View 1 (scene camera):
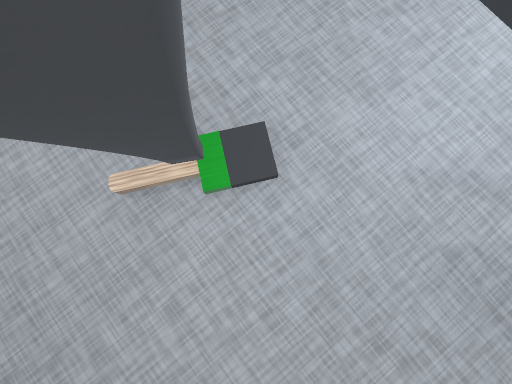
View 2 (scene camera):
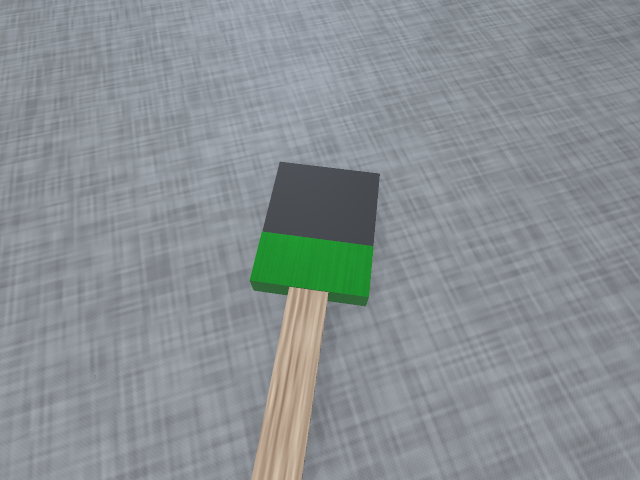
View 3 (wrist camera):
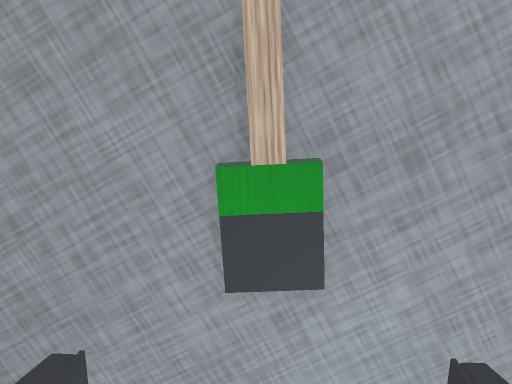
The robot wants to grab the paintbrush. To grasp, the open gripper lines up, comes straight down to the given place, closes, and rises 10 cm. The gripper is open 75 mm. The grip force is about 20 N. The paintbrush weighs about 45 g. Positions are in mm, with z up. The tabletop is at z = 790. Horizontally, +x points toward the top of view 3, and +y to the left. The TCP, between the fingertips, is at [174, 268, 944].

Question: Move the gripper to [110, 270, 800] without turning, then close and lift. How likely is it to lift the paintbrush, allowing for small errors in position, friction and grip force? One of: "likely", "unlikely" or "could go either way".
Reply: unlikely

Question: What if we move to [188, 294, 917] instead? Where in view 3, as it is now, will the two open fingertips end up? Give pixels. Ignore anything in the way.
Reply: [26, 262] and [310, 267]

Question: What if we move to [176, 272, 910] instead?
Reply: [118, 293] and [384, 298]
